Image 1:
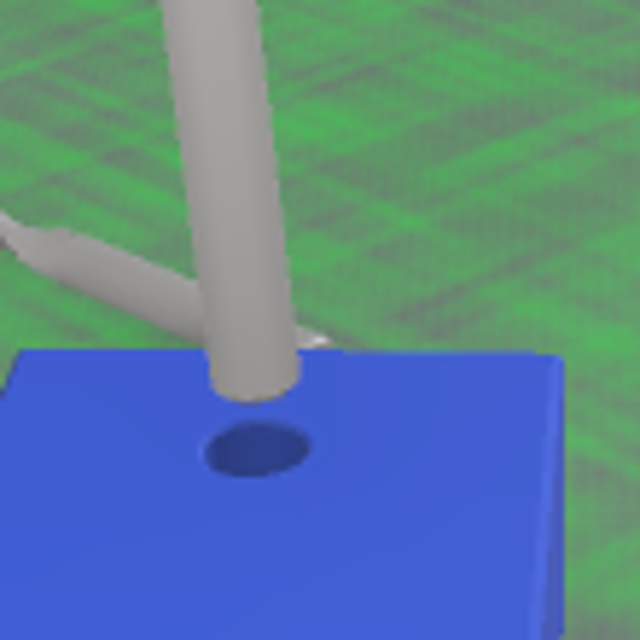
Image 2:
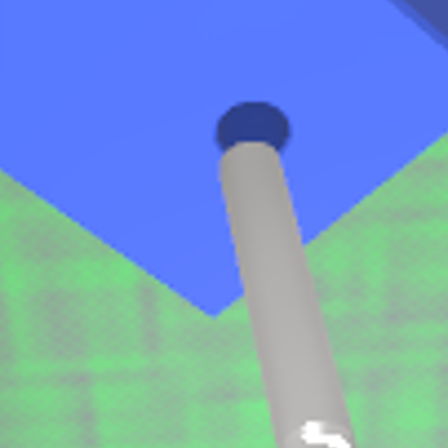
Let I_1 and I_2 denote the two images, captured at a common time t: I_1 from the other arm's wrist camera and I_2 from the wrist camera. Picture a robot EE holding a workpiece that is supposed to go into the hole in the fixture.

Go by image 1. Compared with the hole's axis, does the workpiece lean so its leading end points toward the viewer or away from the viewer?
toward
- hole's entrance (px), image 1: [254, 447]
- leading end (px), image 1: [256, 387]
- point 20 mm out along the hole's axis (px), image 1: [234, 160]
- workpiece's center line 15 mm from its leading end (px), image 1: [229, 165]
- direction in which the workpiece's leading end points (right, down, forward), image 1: [0.10, 0.83, 0.55]
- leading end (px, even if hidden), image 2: [248, 163]
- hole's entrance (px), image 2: [252, 133]
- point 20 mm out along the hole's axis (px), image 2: [271, 275]
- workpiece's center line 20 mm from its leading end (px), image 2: [284, 310]
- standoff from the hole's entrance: 4.7 mm
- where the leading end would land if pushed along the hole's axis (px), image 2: [244, 133]
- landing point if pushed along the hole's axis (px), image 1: [261, 451]
